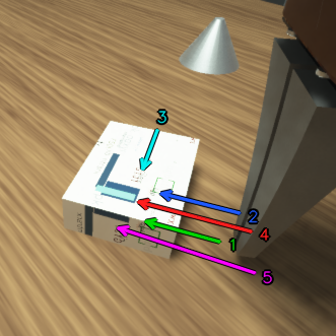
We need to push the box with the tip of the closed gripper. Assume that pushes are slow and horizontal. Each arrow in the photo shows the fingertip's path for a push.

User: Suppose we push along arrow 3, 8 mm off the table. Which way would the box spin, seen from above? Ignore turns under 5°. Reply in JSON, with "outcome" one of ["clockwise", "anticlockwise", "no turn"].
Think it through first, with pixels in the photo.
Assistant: The push goes from (157, 130) to (142, 168).
In the photo, it goes mostly down.
The center of mass is at (135, 180). Projected to the push's height, it's at (135, 185).
The push's line passes through the center of mass.
Pushing down, through the center of mass, slides it with almost no turn.
Answer: {"outcome": "no turn"}
